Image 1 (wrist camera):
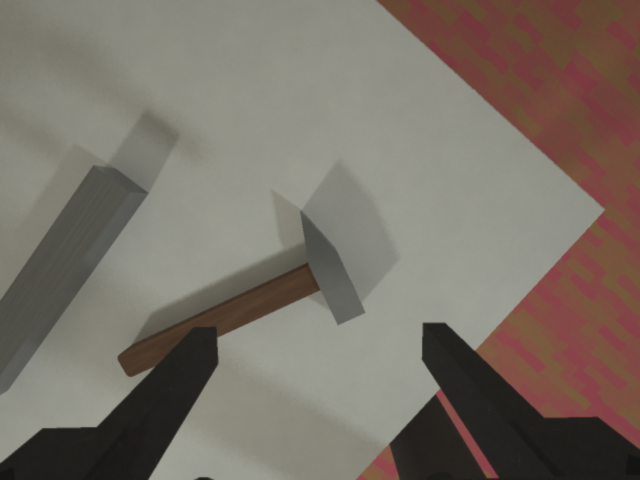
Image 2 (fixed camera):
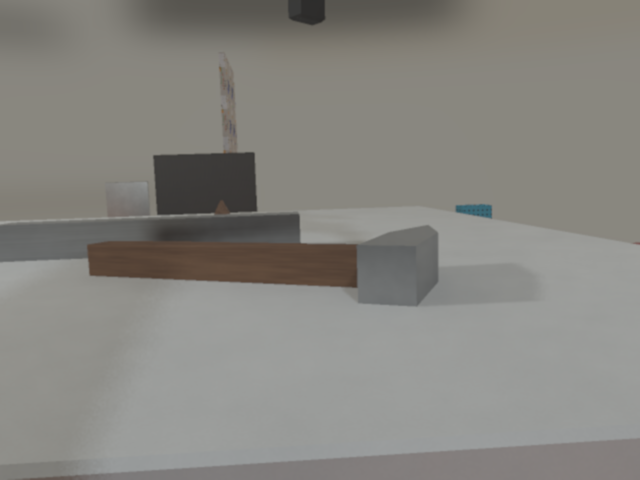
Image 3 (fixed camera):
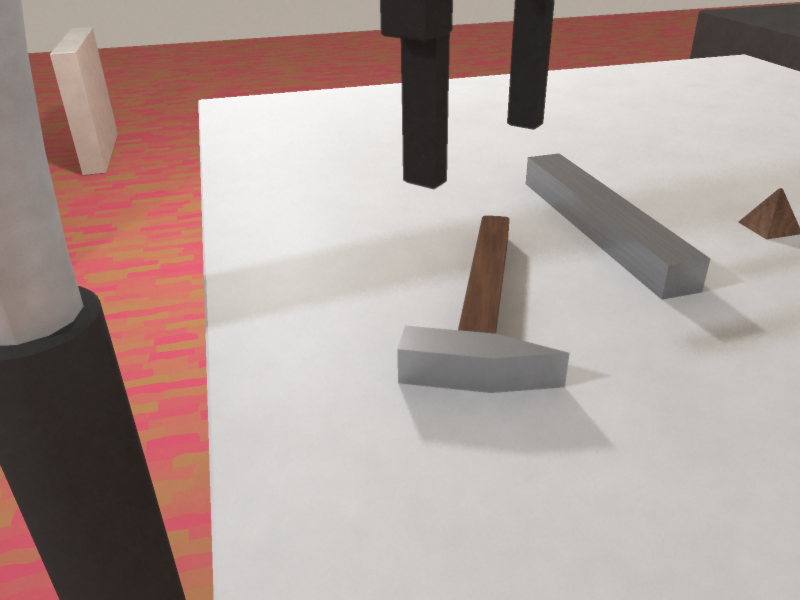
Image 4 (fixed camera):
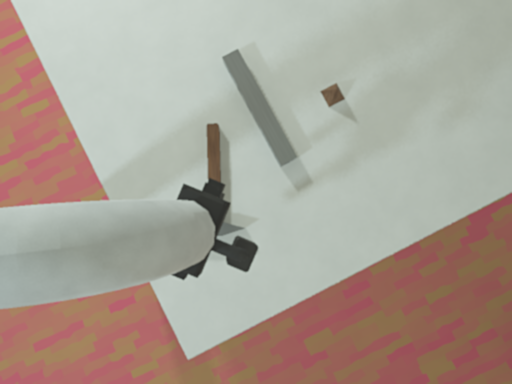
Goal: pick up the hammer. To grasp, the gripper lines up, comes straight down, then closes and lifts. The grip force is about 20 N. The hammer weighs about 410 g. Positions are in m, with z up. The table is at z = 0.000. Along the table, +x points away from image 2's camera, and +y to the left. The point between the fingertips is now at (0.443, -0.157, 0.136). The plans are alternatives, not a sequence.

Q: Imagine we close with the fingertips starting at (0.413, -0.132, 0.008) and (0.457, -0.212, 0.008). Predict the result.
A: It's held firmly, and lifts cleanly.

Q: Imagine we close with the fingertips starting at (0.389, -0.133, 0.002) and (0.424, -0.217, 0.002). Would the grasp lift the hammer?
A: No.

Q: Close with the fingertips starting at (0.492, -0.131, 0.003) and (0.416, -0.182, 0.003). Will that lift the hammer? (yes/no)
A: yes

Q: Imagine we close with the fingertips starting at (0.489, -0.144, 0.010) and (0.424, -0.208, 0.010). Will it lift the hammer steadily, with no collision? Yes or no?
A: Yes

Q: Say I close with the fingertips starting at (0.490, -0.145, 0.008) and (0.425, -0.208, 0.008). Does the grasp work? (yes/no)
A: yes

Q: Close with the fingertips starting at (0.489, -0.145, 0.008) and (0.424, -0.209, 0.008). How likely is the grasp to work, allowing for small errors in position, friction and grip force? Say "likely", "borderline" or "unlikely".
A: likely

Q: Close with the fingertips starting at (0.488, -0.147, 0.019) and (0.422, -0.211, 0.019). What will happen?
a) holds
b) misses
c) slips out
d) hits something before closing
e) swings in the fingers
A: a
